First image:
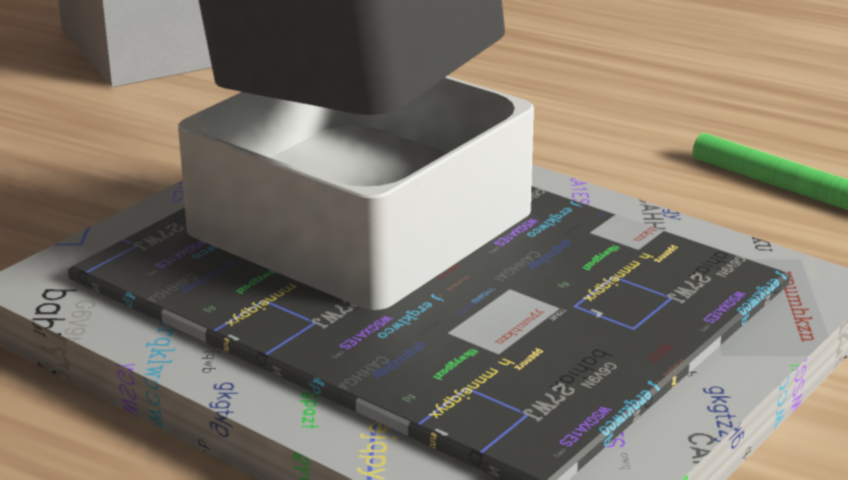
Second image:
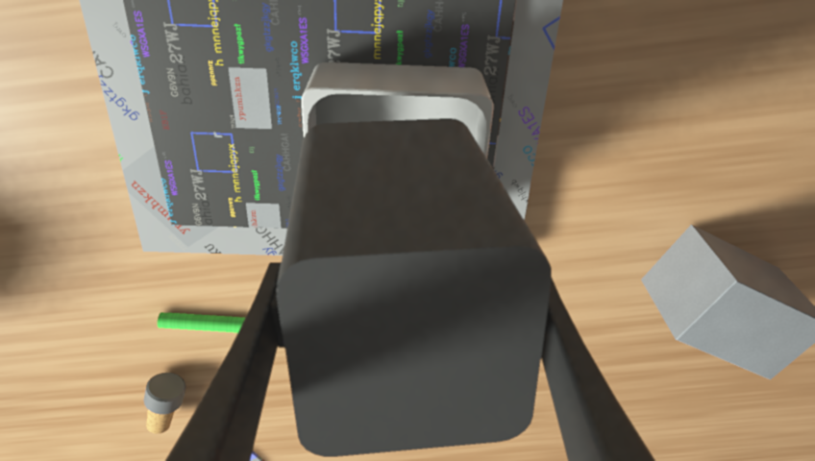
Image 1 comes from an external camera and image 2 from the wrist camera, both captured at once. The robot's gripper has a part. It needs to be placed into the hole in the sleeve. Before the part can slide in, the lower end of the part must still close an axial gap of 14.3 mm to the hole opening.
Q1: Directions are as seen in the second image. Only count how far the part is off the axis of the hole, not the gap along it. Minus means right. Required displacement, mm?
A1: -2 mm

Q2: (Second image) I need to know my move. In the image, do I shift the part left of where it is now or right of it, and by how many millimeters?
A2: Right of it, 2 mm

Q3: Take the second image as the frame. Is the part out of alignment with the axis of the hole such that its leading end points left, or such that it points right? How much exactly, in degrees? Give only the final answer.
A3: 5° left

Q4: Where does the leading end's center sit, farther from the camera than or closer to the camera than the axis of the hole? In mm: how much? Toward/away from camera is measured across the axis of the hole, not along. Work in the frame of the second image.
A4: 0 mm

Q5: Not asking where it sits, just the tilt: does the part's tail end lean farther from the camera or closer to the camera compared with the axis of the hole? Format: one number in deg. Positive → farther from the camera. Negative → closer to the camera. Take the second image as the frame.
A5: -4

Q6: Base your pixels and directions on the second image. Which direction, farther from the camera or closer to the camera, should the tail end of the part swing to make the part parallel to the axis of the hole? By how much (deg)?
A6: 4° farther

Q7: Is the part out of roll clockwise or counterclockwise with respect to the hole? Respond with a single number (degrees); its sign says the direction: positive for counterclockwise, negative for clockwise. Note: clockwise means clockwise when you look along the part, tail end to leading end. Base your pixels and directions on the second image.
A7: 3

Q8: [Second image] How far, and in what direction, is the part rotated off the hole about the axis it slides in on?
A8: 3 degrees counterclockwise
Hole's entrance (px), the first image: [357, 114]
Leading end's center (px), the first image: [360, 55]
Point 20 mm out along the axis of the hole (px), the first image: [355, 28]
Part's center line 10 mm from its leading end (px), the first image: [354, 11]
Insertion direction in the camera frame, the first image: [0.00, 0.87, 0.49]
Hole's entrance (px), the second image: [395, 178]
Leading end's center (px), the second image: [389, 198]
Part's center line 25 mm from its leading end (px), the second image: [396, 239]
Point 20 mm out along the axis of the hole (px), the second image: [394, 209]
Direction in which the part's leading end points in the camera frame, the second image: [-0.10, -0.48, 0.87]
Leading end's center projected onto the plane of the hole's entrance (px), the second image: [390, 176]
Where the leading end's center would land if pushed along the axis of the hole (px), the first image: [362, 116]

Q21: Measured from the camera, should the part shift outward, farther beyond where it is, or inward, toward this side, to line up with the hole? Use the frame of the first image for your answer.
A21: Outward

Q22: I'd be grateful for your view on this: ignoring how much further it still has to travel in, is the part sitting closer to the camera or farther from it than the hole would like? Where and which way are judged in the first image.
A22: closer
